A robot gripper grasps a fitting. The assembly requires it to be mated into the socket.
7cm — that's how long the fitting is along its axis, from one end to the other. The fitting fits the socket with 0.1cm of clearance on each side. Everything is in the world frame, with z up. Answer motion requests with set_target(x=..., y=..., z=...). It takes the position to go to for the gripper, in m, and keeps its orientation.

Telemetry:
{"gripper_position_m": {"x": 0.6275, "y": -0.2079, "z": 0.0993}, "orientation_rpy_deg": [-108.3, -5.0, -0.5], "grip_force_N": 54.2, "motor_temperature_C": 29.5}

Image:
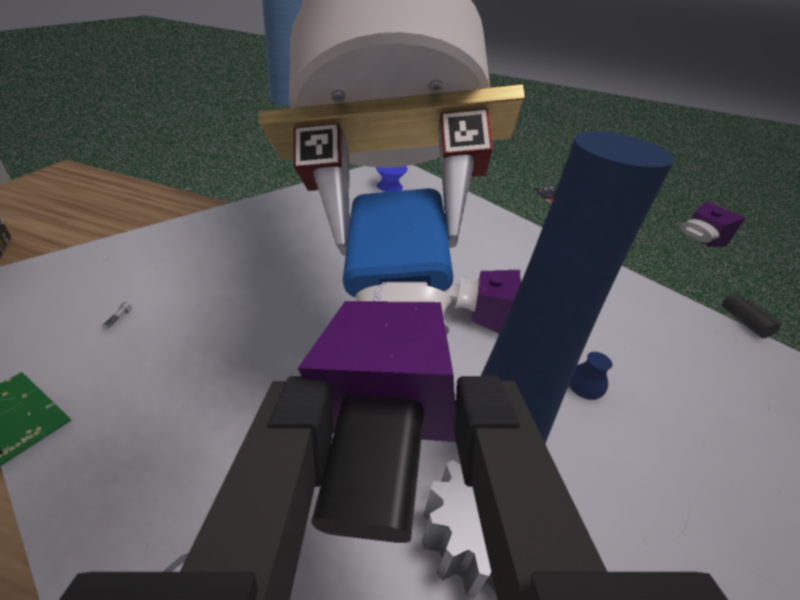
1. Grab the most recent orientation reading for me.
[-108.3, -5.0, -0.5]
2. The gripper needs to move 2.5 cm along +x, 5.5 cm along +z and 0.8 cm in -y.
set_target(x=0.6525, y=-0.2159, z=0.1543)
